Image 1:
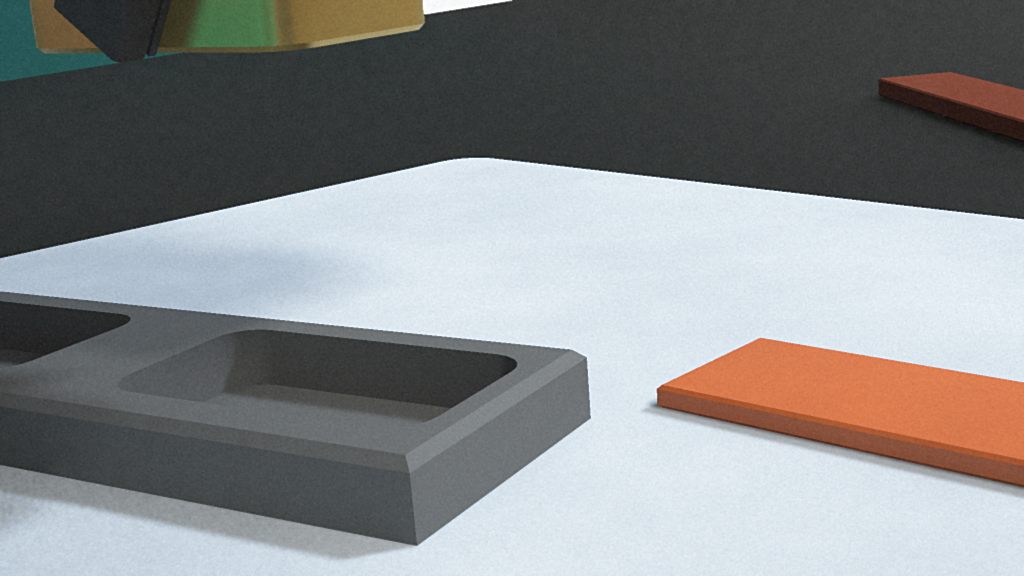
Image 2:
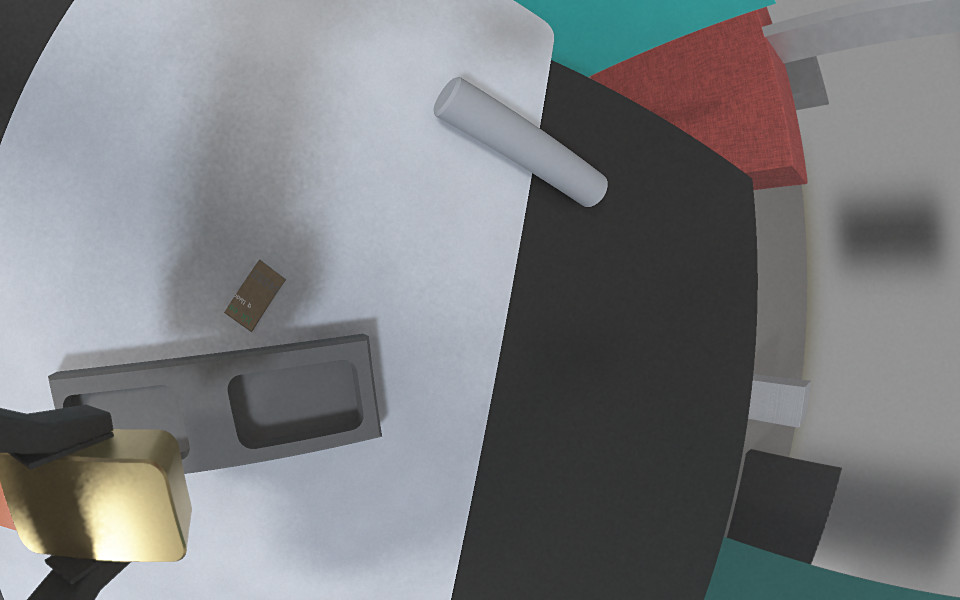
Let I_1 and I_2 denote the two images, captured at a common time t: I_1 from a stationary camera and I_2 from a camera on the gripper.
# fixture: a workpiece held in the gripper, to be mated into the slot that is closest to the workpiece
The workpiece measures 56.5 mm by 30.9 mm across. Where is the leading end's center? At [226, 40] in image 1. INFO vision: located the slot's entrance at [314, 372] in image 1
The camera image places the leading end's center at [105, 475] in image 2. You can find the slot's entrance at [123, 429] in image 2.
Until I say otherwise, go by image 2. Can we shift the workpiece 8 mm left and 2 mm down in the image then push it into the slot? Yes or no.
No. Roll the workpiece 6° counterclockwise, as seen from its rear end. Then make that move, and push it straight in.
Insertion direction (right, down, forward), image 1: [0.08, 0.96, 0.26]
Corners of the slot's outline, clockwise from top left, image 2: [59, 396], [175, 383], [193, 458], [80, 470]
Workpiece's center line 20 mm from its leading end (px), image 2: [87, 506]
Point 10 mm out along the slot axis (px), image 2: [117, 437]
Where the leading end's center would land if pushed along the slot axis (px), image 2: [139, 424]
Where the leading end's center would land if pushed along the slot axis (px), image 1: [268, 369]

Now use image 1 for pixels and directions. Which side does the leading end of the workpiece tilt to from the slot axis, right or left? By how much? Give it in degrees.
0°

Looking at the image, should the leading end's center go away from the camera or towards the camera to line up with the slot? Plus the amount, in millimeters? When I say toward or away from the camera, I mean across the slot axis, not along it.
Towards, 5 mm

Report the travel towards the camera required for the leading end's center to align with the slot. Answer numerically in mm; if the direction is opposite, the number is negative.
5

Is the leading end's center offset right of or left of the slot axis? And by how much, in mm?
Left, 7 mm

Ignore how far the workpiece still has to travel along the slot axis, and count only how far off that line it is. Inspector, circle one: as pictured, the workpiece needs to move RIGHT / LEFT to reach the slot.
Right
